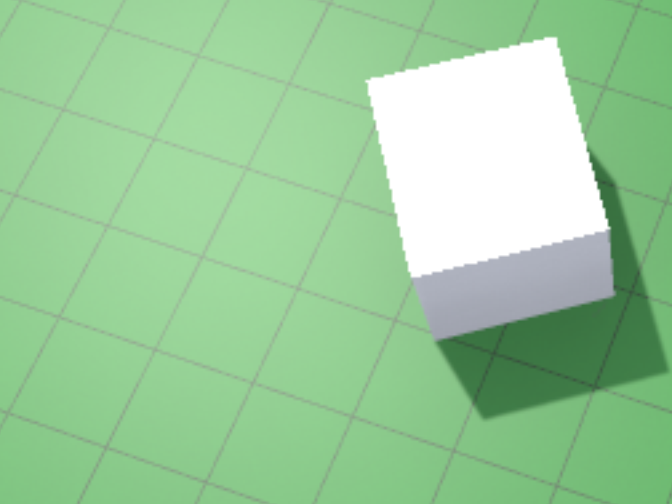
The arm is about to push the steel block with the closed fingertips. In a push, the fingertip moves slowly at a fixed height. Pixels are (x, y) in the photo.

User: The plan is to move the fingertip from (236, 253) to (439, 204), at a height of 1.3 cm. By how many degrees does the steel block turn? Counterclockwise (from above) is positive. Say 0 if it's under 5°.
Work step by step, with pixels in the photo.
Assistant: In the photo, it goes mostly right.
The center of mass is at (493, 191).
The push's line passes through the center of mass.
Pushing right, through the center of mass, slides it with almost no turn.
Answer: 0
